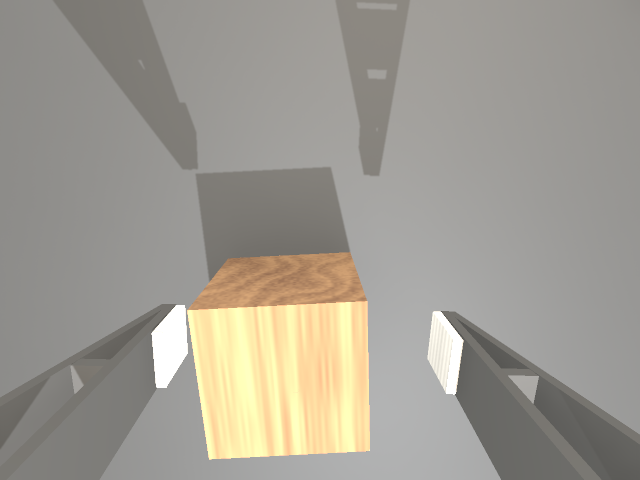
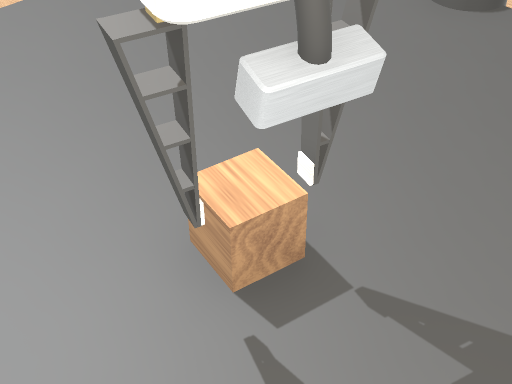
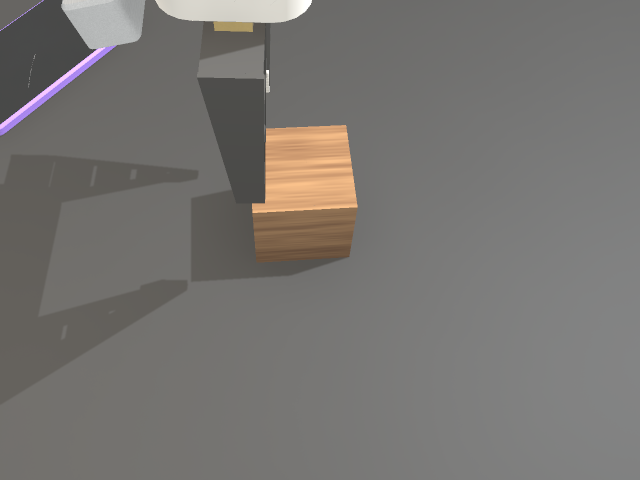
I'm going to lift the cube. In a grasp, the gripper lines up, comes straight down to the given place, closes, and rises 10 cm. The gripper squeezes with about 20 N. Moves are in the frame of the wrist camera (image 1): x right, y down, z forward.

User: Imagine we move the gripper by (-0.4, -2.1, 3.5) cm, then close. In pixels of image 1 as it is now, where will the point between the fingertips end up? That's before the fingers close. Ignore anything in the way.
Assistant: (301, 252)

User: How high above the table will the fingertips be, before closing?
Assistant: 2.9 cm

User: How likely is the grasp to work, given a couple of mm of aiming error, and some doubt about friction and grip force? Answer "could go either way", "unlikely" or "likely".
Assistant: unlikely

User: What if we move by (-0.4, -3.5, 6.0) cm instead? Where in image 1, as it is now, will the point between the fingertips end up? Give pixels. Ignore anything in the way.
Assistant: (304, 219)

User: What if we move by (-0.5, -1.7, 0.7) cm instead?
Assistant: (292, 269)

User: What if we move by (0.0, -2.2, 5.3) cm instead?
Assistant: (312, 248)

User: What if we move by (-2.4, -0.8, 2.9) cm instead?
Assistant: (244, 289)
